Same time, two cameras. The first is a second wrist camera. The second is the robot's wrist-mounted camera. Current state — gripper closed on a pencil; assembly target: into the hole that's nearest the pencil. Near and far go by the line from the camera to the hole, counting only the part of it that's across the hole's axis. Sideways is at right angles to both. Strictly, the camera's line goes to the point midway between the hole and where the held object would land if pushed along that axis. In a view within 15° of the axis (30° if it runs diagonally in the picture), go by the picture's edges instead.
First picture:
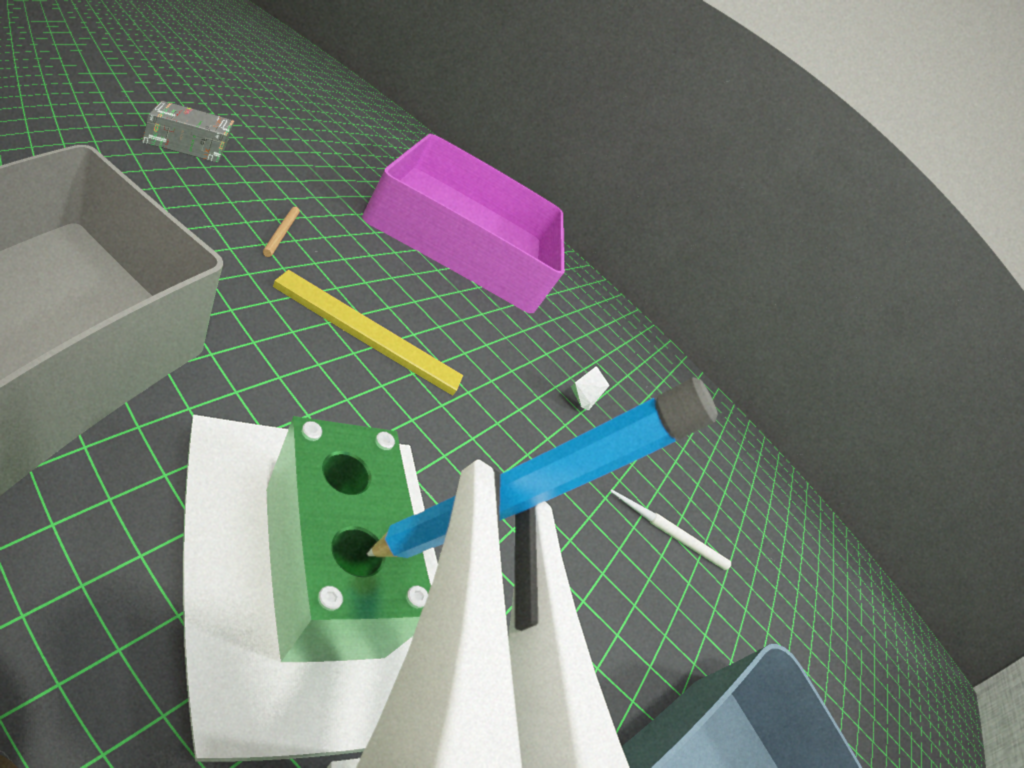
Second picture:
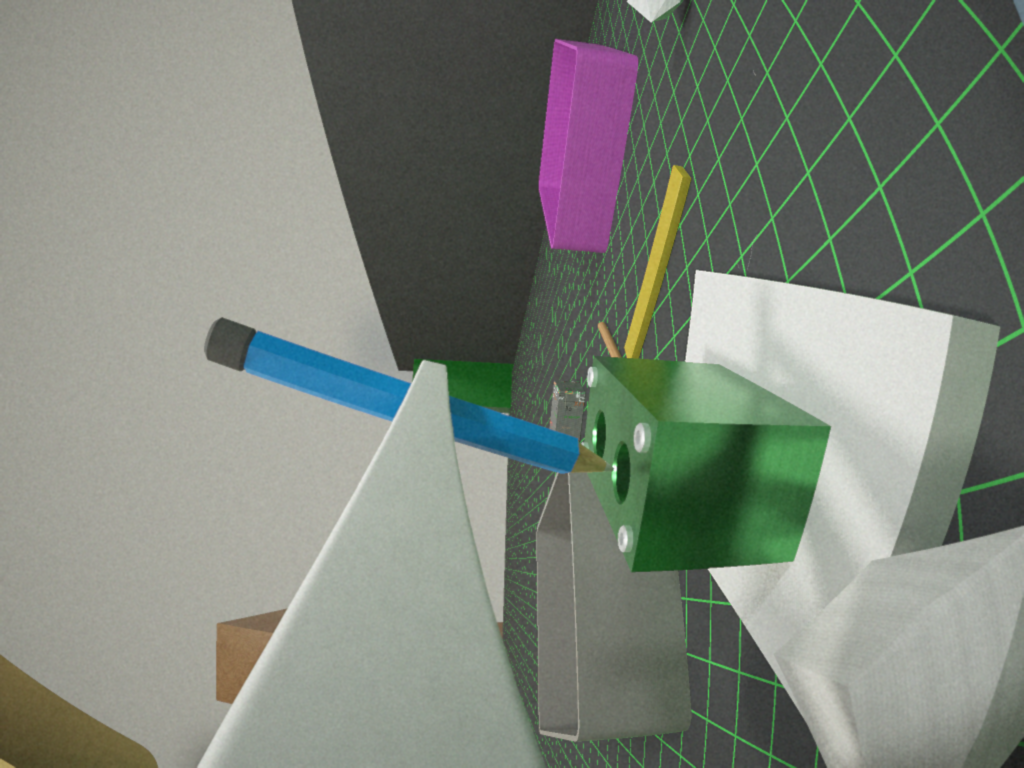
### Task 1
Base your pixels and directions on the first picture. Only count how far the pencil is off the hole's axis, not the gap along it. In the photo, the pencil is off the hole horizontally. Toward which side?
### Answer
The right side

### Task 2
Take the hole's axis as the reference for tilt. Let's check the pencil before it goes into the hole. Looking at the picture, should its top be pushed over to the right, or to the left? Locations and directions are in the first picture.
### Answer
Left

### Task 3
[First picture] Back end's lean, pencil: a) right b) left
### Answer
a

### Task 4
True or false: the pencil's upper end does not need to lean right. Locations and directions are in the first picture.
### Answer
true
